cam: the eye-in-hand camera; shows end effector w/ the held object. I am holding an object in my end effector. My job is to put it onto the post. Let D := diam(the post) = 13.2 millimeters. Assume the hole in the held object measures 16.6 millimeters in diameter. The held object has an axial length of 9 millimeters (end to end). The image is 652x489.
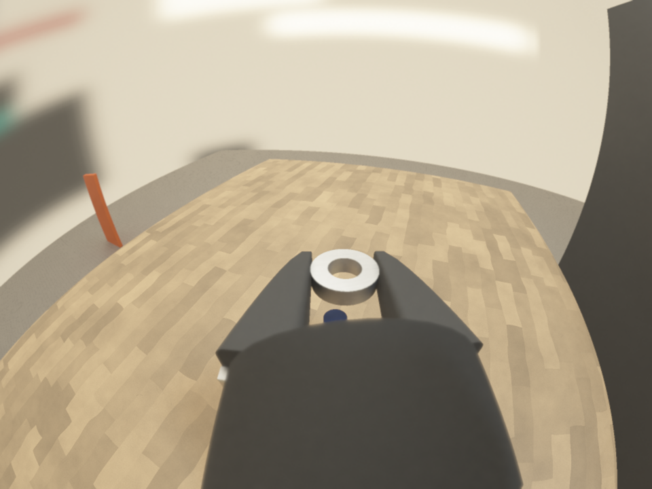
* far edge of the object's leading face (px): (344, 263)
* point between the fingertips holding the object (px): (342, 258)
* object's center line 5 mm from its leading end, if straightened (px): (344, 275)
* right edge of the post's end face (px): (347, 318)
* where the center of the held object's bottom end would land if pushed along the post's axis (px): (343, 311)
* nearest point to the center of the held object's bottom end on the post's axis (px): (335, 288)

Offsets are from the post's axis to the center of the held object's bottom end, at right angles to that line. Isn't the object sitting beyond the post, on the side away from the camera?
Yes

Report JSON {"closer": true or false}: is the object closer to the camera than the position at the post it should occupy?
{"closer": false}
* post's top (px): (335, 317)
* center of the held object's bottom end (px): (344, 282)
